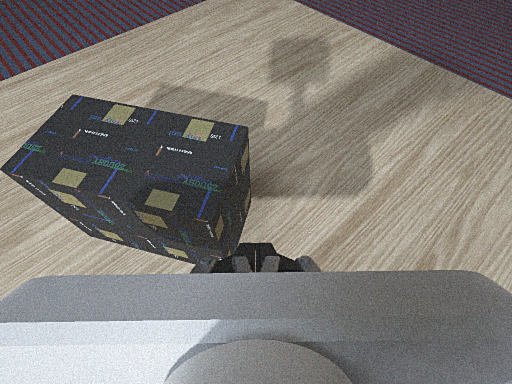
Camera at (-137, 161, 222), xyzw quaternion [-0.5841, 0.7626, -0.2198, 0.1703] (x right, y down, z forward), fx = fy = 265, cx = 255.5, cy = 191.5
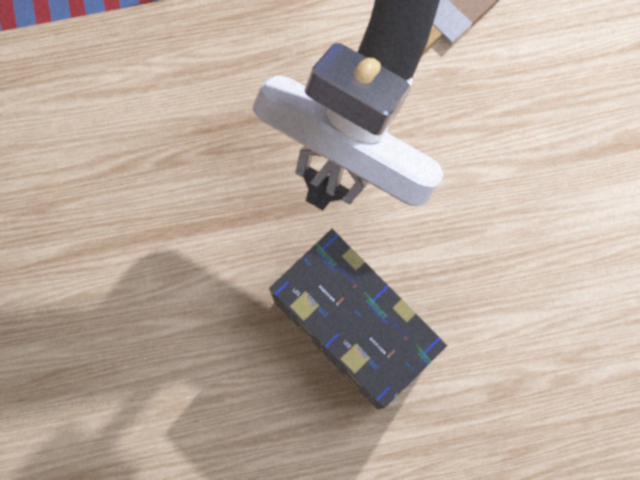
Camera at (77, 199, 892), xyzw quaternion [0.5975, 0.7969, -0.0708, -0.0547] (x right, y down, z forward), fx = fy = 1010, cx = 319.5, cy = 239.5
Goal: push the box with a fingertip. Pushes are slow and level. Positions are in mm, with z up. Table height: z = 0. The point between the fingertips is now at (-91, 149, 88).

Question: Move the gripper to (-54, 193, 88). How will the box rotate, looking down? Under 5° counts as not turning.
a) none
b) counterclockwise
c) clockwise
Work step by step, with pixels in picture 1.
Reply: The push goes from (255, 251) to (164, 209).
In picture 1, it goes mostly left.
The center of mass is at (156, 190). Projected to the push's height, it's at (137, 158).
The push's line passes below the center of mass.
Pushing left, below the center of mass, turns it clockwise.
Answer: c
